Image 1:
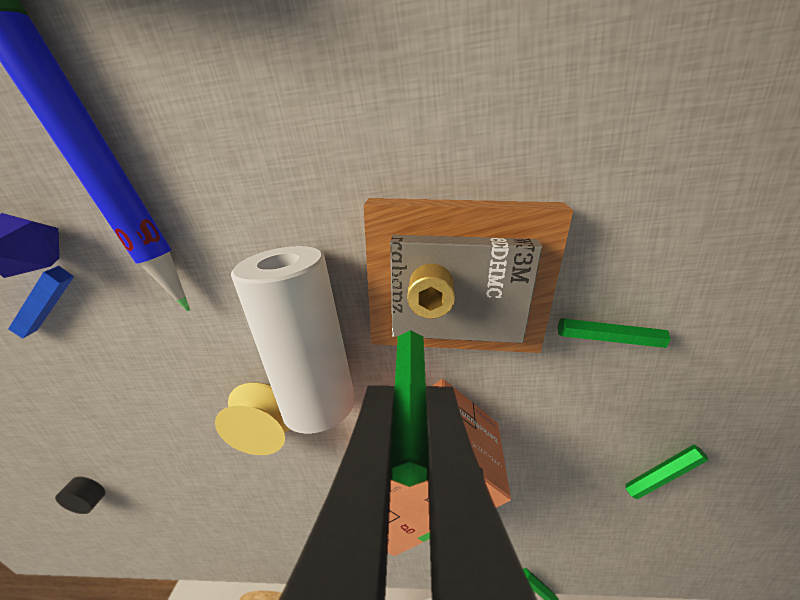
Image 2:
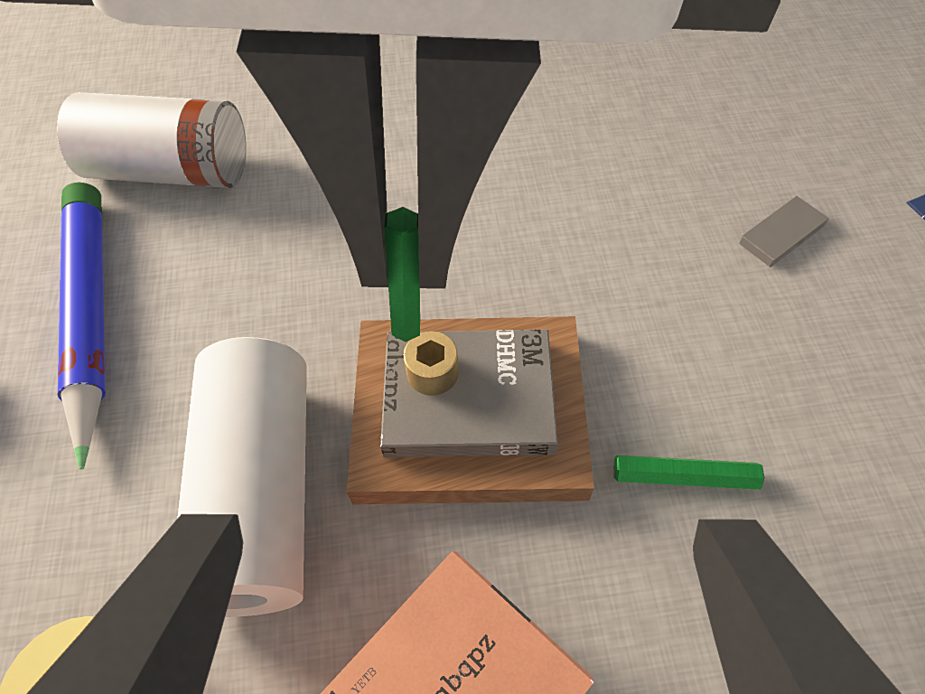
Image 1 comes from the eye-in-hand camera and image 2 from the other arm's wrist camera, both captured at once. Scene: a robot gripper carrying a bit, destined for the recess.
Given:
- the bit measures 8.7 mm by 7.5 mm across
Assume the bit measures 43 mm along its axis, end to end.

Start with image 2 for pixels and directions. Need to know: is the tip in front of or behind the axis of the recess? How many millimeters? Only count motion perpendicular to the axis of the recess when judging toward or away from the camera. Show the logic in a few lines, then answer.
Image 2: tip at [406, 329], recess at [430, 353]
Image 1: tip at [410, 341], recess at [430, 299]
Let g be the gap along the axis, d the offset away from image 2's camera, and s the offset to the right in image 2
s ≈ -5.8 mm
In image 2 it looks 7.1 mm out along the axis: 0.52 g + 0.85 d + 0.02 s = 7.1
In image 1 it looks 12.9 mm out along the axis: 0.48 g - 0.87 d - 0.15 s = 12.9
Solving: g = 19.2 mm, d = -3.2 mm
So: 3.2 mm in front

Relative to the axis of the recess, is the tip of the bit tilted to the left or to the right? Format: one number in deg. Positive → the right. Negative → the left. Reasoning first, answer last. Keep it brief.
Tip at [406, 329]
30 mm back along its center line: [403, 259]
If it were straight, that would be at [394, 259]
The difference has a component of 9.3 px to the right
At about 4.29 px/mm, that's 9.3 / 4.29 = 2.2 mm
Its rear end leans asin(2.2 / 30) = 4° that way, so its tip points to the left
So: -4

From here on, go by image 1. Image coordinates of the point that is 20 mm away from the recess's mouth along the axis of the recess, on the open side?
[428, 332]

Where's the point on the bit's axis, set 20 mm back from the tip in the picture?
[410, 388]

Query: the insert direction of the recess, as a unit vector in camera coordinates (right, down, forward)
[0.08, -0.48, 0.87]

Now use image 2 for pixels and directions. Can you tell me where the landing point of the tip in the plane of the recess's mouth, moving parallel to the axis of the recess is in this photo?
[412, 365]

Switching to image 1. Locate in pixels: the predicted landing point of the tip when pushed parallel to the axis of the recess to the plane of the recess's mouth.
[414, 308]
